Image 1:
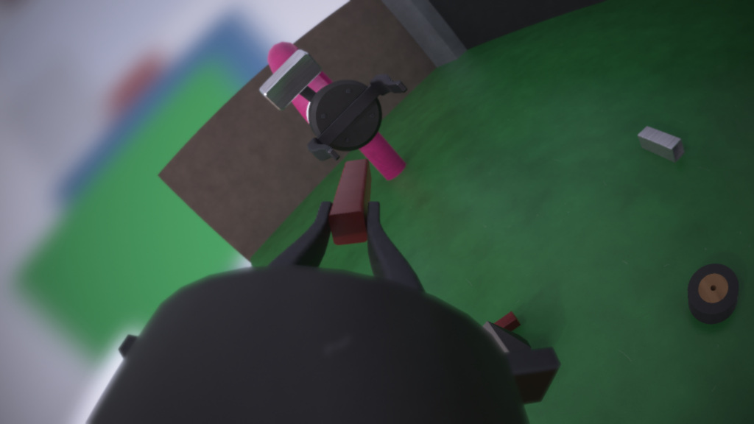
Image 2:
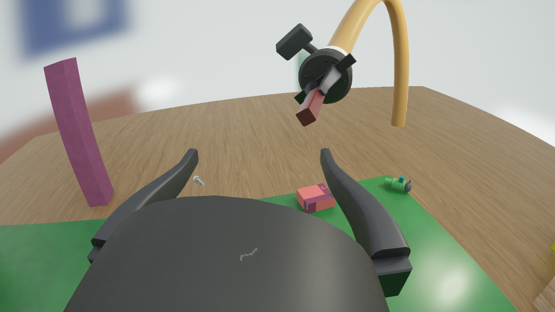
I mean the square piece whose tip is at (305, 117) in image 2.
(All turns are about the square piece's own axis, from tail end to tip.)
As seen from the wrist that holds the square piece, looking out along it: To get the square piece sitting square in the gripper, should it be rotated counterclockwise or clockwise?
Clockwise

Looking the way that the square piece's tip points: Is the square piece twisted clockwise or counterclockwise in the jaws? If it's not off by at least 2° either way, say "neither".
Counterclockwise

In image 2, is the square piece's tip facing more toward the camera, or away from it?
Toward

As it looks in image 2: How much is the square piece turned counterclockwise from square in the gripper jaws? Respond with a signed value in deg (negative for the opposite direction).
-8
